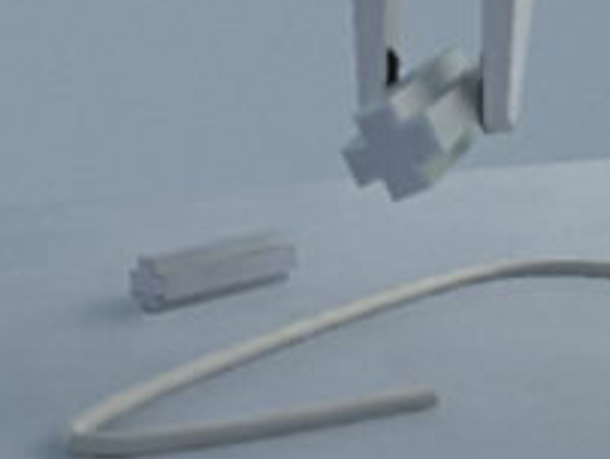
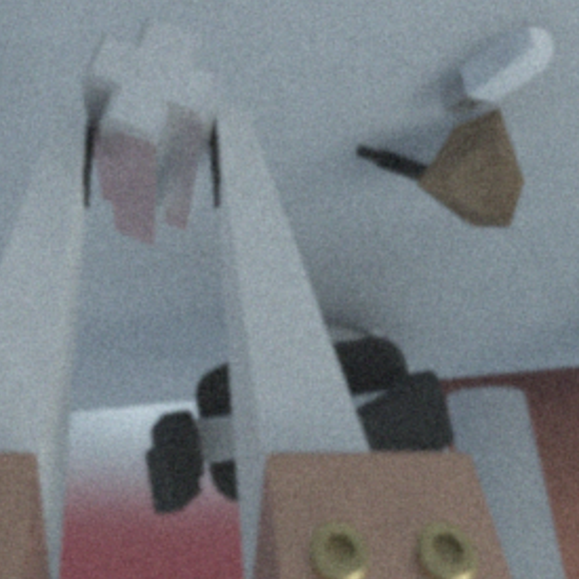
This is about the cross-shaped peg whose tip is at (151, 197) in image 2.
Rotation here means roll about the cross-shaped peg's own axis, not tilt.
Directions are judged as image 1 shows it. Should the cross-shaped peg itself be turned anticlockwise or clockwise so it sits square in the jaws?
Clockwise
